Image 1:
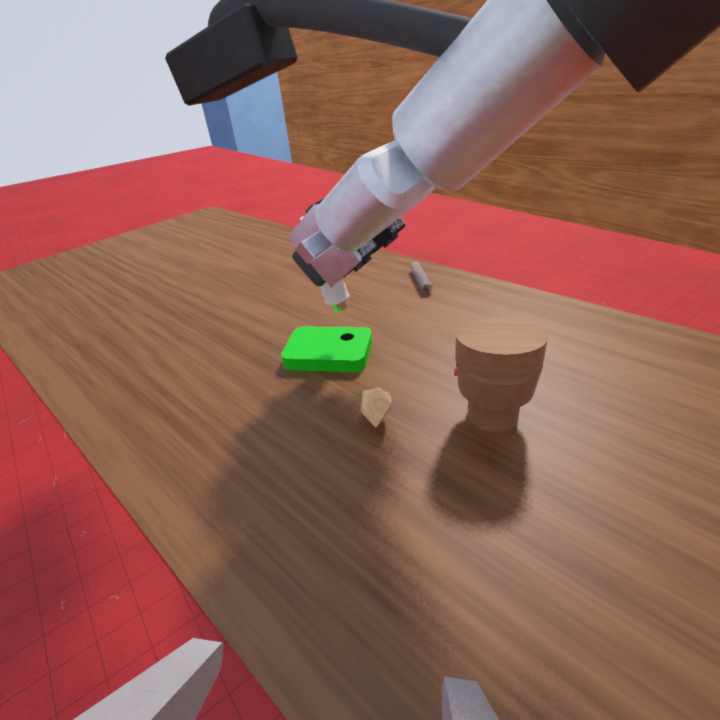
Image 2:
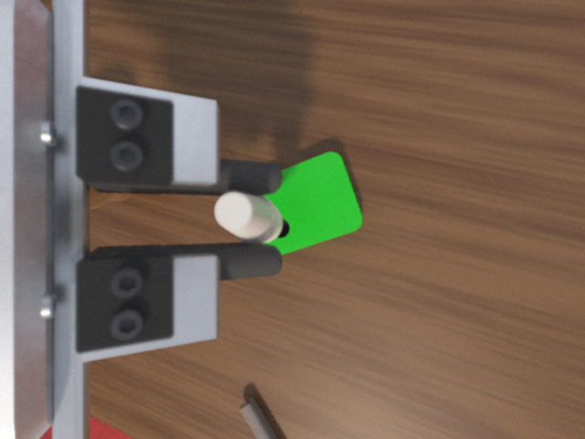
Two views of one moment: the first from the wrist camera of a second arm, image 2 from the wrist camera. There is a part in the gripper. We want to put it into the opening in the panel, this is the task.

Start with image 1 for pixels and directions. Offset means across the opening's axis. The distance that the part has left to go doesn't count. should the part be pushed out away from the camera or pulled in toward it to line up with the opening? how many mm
pushed out away from the camera, 2 mm

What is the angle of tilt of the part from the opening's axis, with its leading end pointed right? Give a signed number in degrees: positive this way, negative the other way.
12.4

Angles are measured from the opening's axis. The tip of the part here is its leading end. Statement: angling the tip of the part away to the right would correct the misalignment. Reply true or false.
false

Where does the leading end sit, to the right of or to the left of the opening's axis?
left

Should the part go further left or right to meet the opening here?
right
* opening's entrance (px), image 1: (347, 336)
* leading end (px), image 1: (340, 308)
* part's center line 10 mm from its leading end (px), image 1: (335, 293)
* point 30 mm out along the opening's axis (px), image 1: (341, 294)
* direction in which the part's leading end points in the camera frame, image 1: [0.30, 0.81, 0.50]
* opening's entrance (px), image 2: (280, 228)
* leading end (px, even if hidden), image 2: (265, 223)
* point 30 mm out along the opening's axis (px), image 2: (257, 230)
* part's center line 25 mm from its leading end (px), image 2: (255, 220)
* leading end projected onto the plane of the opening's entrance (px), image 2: (280, 223)
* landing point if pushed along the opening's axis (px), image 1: (344, 338)

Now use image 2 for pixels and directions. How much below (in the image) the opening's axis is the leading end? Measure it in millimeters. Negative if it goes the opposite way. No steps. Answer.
-2

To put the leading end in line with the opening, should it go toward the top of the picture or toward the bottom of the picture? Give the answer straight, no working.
down
